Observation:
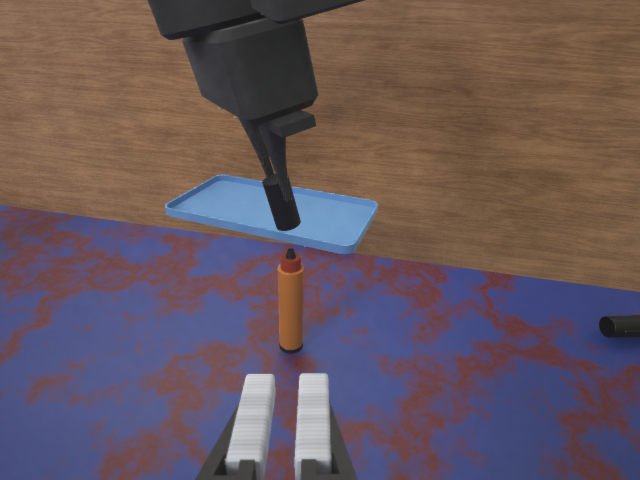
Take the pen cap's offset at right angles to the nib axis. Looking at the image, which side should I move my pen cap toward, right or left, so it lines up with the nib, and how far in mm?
Right, 1 mm
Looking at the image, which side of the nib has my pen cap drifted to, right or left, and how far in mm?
Left, 1 mm
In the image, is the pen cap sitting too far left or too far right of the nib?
Left
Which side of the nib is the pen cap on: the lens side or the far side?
the far side
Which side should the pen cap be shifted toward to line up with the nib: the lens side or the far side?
the lens side
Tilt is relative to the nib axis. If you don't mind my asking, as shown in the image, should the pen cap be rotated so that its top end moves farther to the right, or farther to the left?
Its top end should move 14° farther to the right.
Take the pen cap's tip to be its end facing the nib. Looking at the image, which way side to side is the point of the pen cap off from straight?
Right
